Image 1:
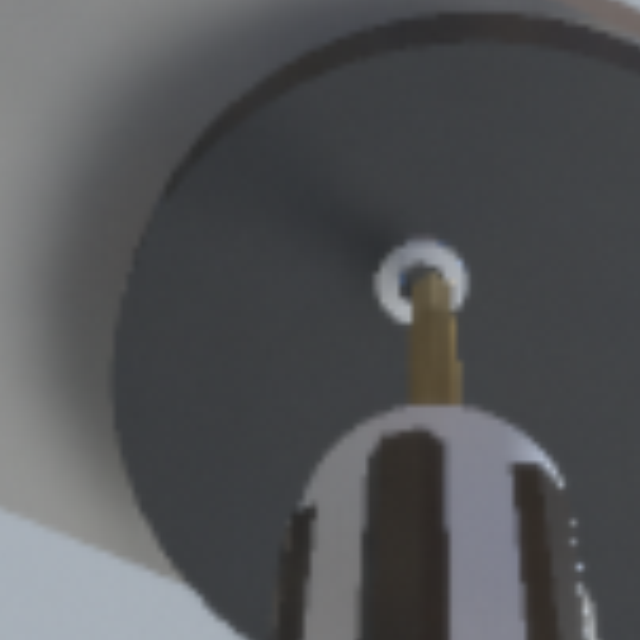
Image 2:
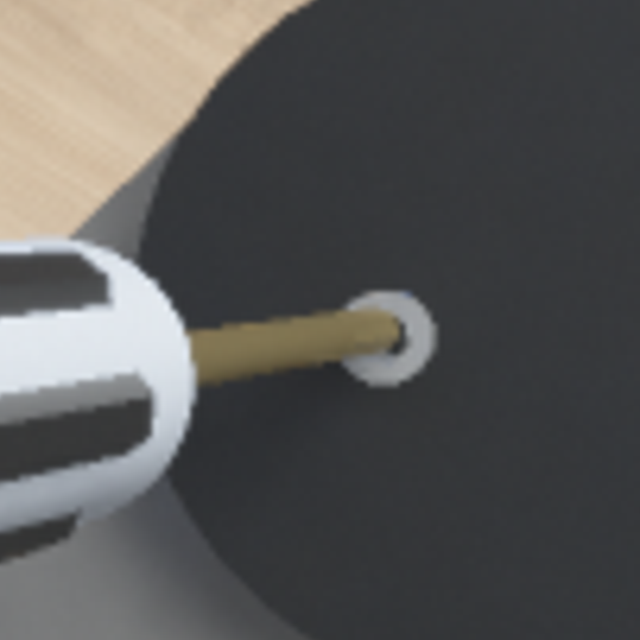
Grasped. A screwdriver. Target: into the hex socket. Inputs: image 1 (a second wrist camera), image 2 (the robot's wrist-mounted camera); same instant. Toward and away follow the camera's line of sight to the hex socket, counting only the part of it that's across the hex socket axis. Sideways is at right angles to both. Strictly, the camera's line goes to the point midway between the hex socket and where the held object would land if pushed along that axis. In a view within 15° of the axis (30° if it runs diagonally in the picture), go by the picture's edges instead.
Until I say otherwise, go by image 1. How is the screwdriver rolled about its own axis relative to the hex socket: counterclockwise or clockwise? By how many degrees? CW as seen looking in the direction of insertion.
Can't tell exactly from this view: somewhere between 25° clockwise and 8° counterclockwise. A closer look or another angle would help.

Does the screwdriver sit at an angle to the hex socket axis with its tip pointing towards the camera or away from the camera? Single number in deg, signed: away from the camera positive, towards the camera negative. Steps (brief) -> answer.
Tip at [433, 293]
50 mm back along its center line: [435, 515]
If it were straight, that would be at [417, 598]
The difference has a component of 80.7 px towards the camera
At about 13.87 px/mm, that's 80.7 / 13.87 = 5.8 mm
Its back end leans asin(5.8 / 50) = 7° that way, so its tip points away from the camera
So: +7
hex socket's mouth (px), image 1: [421, 284]
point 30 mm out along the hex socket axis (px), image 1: [411, 447]
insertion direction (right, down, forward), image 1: [0.02, -0.30, 0.95]
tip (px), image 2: [378, 329]
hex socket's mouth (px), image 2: [382, 338]
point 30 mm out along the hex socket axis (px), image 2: [266, 392]
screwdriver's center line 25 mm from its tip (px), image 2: [246, 350]
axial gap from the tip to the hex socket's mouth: 2.1 mm
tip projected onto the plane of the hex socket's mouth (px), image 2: [386, 326]
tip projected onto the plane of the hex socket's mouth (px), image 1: [433, 283]
